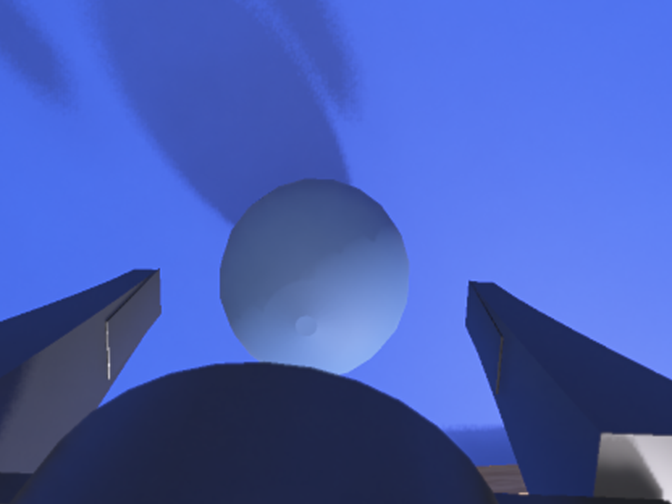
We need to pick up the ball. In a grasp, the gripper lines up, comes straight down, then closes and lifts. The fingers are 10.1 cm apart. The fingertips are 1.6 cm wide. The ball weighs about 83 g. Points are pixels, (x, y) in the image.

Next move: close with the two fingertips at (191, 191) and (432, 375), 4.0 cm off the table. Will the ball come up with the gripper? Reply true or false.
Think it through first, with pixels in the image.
Way in: clear.
The fingers overlap it by 2.4 cm from their tips.
Width at the pads: 6.1 cm
Once gripped, the pads press on it about 10° from head-on.
Weight: about 83 g
Center of mass: (315, 271), 0.1 cm horizontally from the middle of where it's gripped
The pads can hold that.
Answer: true
